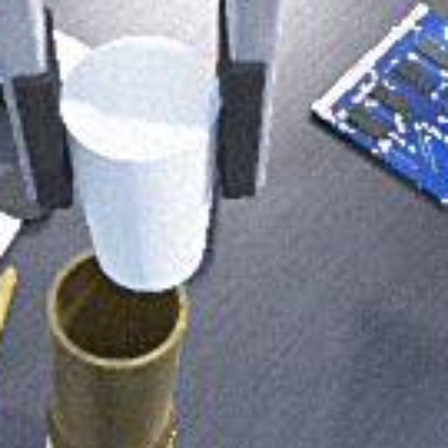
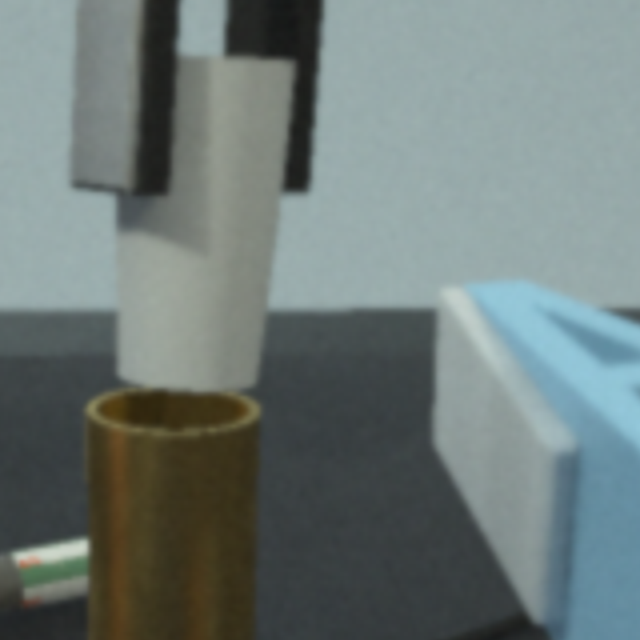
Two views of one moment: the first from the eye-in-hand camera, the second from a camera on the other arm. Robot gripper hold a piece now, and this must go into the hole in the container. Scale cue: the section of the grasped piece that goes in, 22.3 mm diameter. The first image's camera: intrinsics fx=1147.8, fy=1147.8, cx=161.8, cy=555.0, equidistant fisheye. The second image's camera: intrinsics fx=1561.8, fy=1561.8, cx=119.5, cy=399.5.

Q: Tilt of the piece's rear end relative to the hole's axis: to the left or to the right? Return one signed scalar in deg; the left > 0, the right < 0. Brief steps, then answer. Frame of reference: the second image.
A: Tip at (187, 377)
30 mm back along its center line: (200, 160)
If it were straight, that would be at (189, 161)
The difference has a component of 11.2 px to the right
At about 7.41 px/mm, that's 11.2 / 7.41 = 1.5 mm
Its rear end leans asin(1.5 / 30) = 3° that way, so its tip points to the left
Final answer: -3

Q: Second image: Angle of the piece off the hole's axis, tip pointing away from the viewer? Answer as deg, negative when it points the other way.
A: -4

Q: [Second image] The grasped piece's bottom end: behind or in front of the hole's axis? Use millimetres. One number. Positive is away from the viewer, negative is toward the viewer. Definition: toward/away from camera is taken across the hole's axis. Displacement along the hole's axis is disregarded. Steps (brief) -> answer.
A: The second image: tip at (187, 377), hole at (173, 408)
The first image: tip at (149, 244), hole at (117, 304)
Let g be the gap along the axis, d the offset away from the second image's camera, and s the offset to the right in the second image
s ≈ 2.0 mm
In the second image it looks 4.4 mm out along the axis: 0.96 g + 0.28 d = 4.4
In the first image it looks 11.3 mm out along the axis: 0.48 g - 0.66 d + 0.57 s = 11.3
Solving: g = 7.5 mm, d = -10.0 mm
Final answer: -10.0
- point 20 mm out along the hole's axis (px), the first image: (121, 247)
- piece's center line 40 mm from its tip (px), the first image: (141, 110)
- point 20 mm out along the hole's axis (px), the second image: (174, 274)
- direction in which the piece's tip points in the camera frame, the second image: [-0.05, 0.98, 0.20]
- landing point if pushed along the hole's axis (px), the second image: (186, 428)
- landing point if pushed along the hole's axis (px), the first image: (147, 265)
